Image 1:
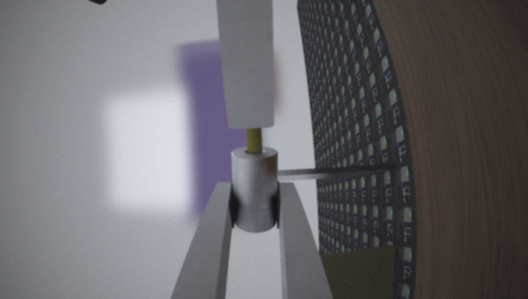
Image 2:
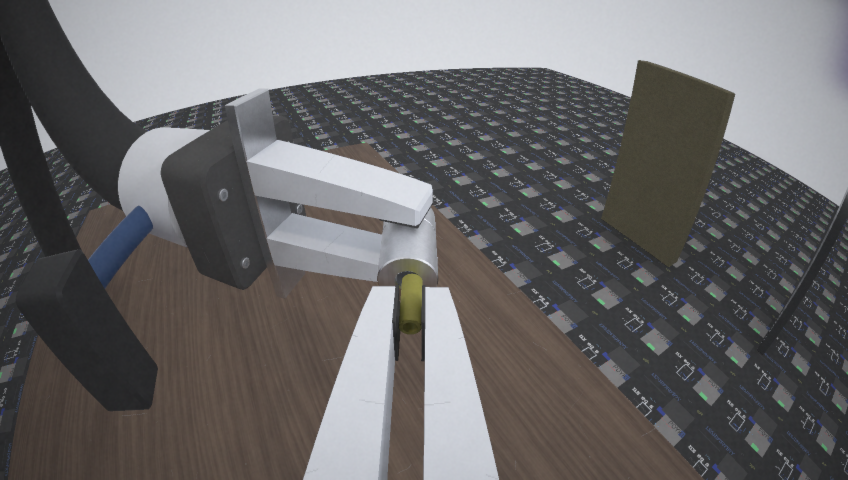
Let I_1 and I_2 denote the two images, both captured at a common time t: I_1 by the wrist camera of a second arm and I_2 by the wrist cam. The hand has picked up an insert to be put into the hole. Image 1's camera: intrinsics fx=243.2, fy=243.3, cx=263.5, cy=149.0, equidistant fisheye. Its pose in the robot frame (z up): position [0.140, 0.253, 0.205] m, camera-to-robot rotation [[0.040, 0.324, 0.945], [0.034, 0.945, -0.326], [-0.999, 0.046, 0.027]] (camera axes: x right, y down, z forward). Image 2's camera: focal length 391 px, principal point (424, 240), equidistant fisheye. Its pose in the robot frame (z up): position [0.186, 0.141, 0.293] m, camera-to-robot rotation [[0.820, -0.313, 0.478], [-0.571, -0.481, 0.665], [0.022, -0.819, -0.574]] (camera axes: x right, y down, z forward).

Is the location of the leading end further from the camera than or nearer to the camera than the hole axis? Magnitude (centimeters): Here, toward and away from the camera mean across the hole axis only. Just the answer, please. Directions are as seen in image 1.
0.14 cm further

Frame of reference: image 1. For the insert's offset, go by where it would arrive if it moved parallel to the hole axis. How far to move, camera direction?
1.4 mm toward the camera.
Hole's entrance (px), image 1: (254, 151)
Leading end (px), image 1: (254, 149)
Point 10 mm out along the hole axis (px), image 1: (254, 128)
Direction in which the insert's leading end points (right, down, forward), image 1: [0.04, 0.96, 0.28]
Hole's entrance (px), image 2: (407, 280)
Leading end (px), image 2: (412, 281)
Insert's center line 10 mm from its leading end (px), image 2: (411, 303)
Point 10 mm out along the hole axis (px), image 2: (406, 304)
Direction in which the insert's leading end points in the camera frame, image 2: [0.01, -0.58, 0.81]
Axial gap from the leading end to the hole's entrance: 0.03 cm
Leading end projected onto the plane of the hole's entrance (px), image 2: (412, 280)
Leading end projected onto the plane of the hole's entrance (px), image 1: (254, 150)
